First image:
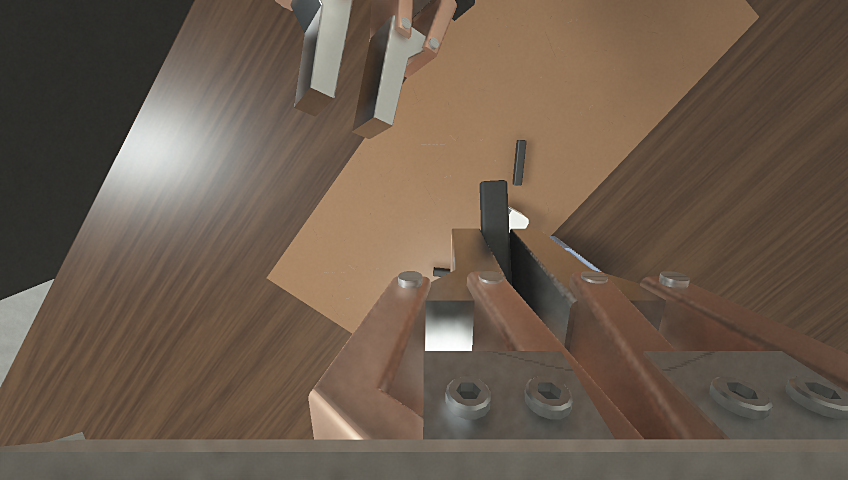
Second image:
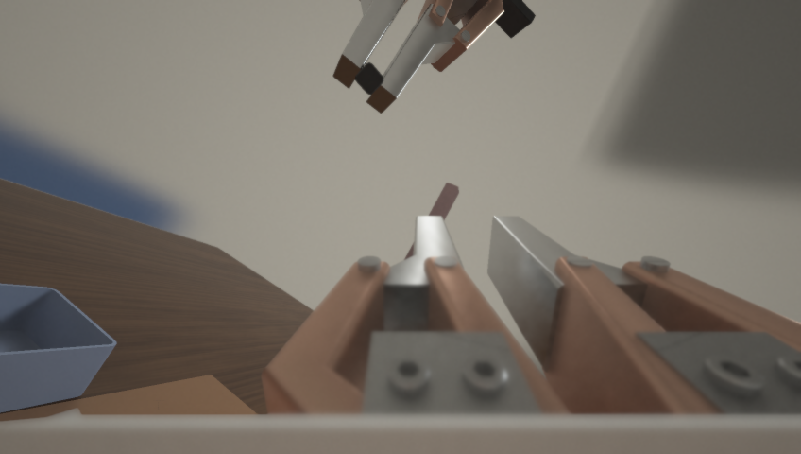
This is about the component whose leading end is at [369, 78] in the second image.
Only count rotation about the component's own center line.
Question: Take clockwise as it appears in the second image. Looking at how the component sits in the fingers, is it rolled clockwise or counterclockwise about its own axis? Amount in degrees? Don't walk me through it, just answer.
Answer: Clockwise, 10.1°

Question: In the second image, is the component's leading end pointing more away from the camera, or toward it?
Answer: Toward

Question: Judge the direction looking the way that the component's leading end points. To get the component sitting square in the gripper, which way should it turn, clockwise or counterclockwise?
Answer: Clockwise

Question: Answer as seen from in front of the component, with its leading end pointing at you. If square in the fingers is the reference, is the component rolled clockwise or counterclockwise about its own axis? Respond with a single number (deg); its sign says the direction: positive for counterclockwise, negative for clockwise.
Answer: -10.1
